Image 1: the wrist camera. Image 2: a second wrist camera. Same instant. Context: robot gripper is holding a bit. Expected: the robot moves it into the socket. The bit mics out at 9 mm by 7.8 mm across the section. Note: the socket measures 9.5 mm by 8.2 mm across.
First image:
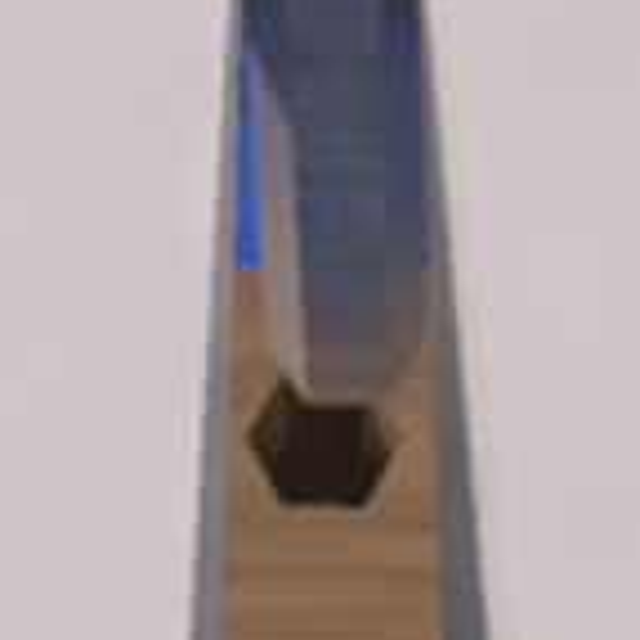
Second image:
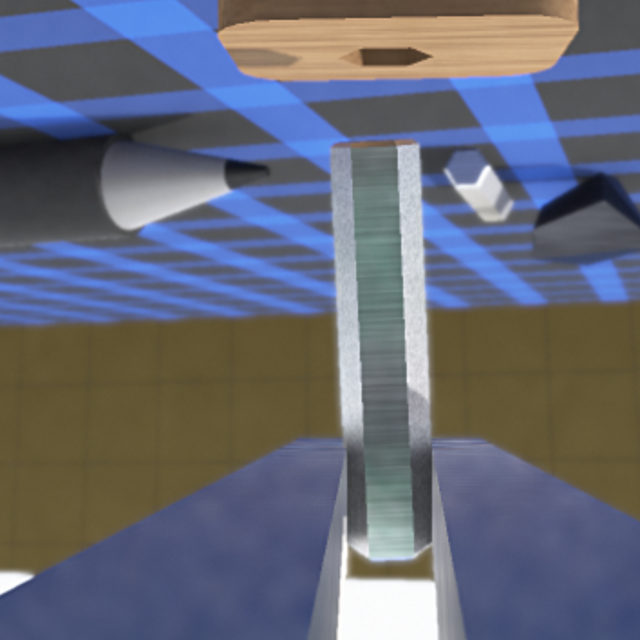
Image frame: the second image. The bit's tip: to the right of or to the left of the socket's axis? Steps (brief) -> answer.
Tip at (374, 140), socket at (385, 57)
Gap along the axis ≈ 7.9 mm
Pushed straight in, it lands at (372, 62)
Its miss has a component of 13.2 px to the left
Scale that way ≈ 10.02 px/mm
Offset = 13.2 / 10.02 = 1.3 mm
=> left
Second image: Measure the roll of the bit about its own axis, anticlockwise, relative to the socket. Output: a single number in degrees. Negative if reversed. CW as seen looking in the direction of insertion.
0
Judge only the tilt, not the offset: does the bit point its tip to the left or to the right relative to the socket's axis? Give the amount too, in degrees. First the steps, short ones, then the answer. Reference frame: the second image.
Tip at (374, 140)
30 mm back along its center line: (387, 437)
If it were straight, that would be at (379, 448)
The difference has a component of 7.6 px to the right
At about 10.1 px/mm, that's 7.6 / 10.1 = 0.8 mm
Its rear end leans asin(0.8 / 30) = 2° that way, so its tip points to the left
=> left, 2 degrees
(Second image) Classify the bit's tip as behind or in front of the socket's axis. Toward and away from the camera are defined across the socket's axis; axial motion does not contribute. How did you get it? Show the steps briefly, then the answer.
The second image: tip at (374, 140), socket at (385, 57)
The first image: tip at (346, 347), socket at (323, 438)
Let g be the gap along the axis, d the offset away from the second image's camera, and s the offset to the right in the second image
s ≈ -1.3 mm
In the second image it looks 8.2 mm out along the axis: 0.98 g + 0.22 d = 8.2
In the first image it looks 4.9 mm out along the axis: 0.38 g + 0.93 d + 0.01 s = 4.9
Solving: g = 7.9 mm, d = 2.1 mm
=> behind
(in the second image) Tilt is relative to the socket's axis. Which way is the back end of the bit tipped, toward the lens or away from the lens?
Away from the lens
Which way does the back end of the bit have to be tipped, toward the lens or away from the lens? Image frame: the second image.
Toward the lens
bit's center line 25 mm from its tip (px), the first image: (336, 56)
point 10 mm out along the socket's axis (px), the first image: (323, 366)
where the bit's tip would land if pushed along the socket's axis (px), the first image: (346, 405)
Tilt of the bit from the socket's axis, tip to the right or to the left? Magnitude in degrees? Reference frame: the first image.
right, 1 degree
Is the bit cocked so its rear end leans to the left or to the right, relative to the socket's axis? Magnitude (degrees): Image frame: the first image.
left, 1 degree
